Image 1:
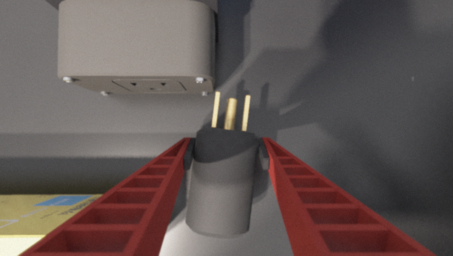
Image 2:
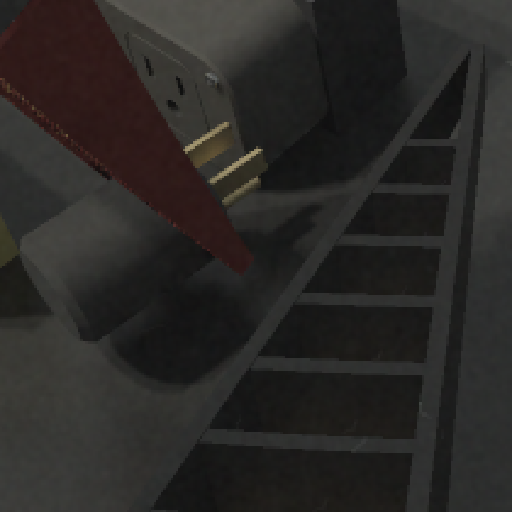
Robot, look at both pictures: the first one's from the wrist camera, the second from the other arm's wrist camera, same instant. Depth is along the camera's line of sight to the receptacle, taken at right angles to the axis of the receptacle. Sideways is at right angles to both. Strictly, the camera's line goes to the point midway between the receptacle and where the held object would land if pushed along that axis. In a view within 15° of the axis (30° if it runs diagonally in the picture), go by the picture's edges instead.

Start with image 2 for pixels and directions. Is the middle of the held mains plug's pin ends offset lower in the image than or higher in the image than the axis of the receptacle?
lower
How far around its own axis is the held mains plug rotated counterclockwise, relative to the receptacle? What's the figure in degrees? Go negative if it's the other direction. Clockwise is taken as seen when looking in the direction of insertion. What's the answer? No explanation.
+1
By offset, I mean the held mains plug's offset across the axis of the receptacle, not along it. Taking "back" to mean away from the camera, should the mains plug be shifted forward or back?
back
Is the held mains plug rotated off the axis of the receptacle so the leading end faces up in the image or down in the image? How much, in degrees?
6° down
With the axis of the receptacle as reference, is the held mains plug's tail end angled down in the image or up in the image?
up
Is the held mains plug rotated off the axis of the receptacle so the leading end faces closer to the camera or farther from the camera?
closer
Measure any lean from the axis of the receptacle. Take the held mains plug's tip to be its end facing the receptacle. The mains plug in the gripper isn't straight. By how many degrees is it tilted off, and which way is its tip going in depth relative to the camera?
4°, tip toward the camera
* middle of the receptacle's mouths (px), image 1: [152, 86]
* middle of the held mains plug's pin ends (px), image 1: [232, 96]
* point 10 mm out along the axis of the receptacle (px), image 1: [152, 108]
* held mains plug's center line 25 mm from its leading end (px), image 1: [226, 152]
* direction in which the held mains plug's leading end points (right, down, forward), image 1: [0.12, -0.99, 0.05]
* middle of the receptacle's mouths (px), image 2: [169, 92]
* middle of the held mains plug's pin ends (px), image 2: [251, 159]
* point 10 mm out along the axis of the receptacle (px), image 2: [140, 114]
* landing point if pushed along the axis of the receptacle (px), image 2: [264, 148]
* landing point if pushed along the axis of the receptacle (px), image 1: [232, 86]
